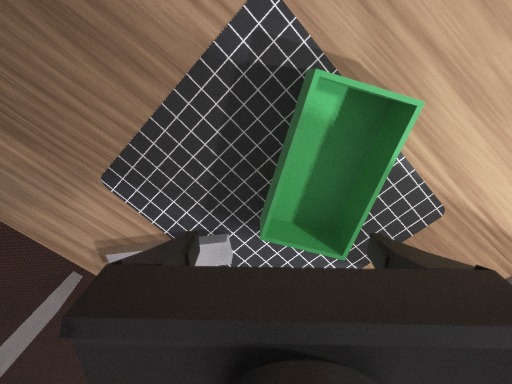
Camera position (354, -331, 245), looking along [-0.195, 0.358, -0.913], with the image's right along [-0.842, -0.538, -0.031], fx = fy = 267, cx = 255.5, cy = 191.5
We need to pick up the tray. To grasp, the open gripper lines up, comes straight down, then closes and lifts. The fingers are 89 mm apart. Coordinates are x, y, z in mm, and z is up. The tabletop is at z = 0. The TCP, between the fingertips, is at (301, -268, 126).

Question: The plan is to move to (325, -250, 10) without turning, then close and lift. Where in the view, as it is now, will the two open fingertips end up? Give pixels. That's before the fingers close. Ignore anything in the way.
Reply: (195, 171) and (290, 172)

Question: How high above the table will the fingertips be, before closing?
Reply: 10 mm

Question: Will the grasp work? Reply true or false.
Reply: true

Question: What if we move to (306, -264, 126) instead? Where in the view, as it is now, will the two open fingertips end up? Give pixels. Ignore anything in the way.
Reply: (188, 242) and (355, 244)

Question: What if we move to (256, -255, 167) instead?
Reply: (253, 360) and (457, 365)
